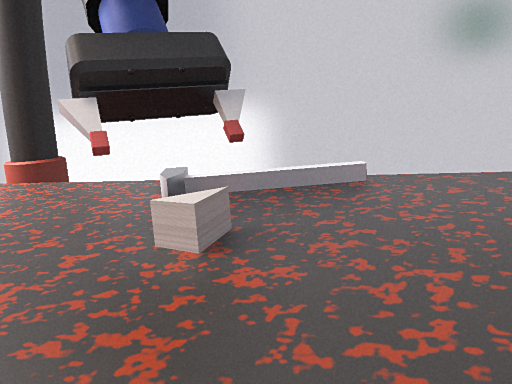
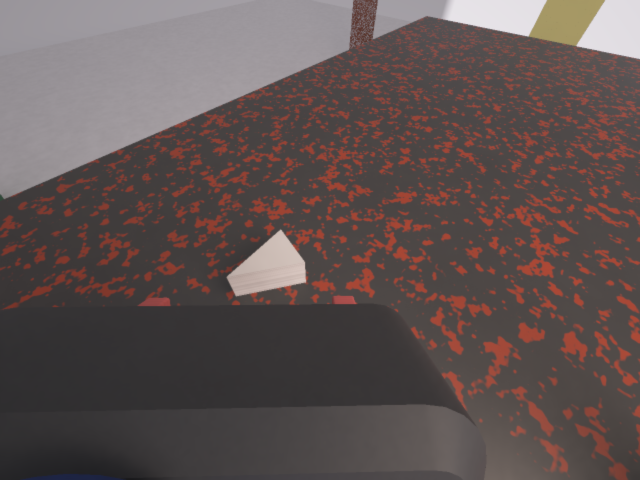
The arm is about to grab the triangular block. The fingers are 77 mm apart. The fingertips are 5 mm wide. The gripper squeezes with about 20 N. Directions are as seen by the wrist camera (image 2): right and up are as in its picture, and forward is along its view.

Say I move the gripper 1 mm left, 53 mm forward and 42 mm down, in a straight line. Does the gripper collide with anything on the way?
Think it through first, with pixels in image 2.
Path of the gripper's tip: [251, 304] to [269, 347]
Height above the table: 53 mm to -15 mm
After 51 mm, a finger hits the table at [329, 344].
Answer: Yes

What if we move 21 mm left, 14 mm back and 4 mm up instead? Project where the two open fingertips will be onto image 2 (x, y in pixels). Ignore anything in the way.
[103, 303] and [284, 302]

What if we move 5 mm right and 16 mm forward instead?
[197, 297] and [340, 296]
